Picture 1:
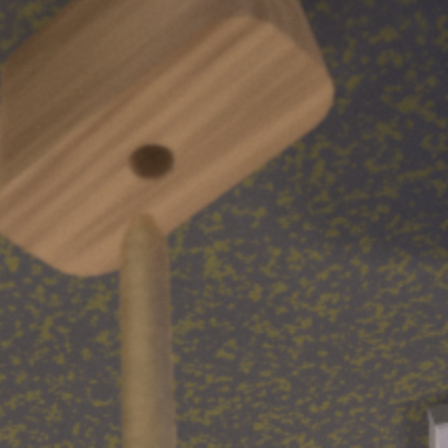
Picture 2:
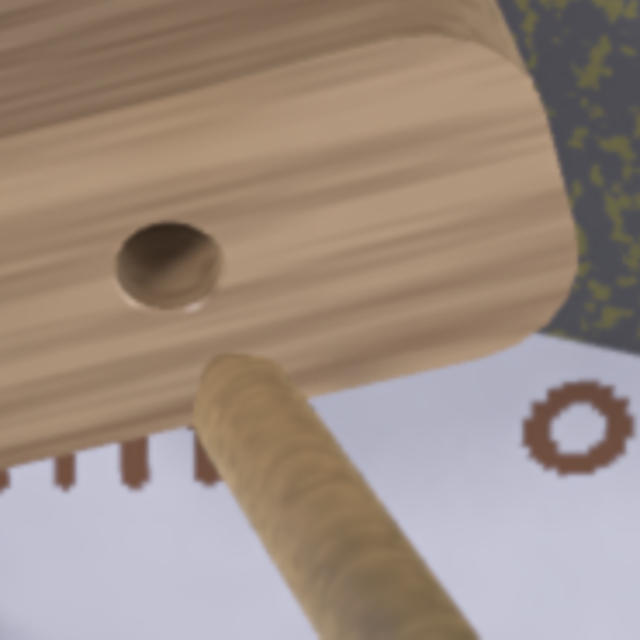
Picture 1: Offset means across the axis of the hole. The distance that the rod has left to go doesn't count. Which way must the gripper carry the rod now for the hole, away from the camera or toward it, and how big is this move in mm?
Toward the camera, 0.8 mm.
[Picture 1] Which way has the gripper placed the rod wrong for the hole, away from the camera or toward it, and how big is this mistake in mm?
Away from the camera, 0.8 mm.
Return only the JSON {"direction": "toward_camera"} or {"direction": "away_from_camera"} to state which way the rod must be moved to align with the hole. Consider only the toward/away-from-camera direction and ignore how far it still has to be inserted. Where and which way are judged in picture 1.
{"direction": "toward_camera"}
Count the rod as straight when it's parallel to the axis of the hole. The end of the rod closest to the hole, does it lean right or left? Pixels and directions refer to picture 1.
It leans right.
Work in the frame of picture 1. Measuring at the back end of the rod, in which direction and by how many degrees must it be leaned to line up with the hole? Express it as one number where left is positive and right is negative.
-5°
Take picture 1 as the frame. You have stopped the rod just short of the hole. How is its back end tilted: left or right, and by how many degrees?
Left, 5°
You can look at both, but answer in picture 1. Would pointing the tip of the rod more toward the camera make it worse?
Yes
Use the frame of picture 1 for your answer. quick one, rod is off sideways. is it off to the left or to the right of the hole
to the left
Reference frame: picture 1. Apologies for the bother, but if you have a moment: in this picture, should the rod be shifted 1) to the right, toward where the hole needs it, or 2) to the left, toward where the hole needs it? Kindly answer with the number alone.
1
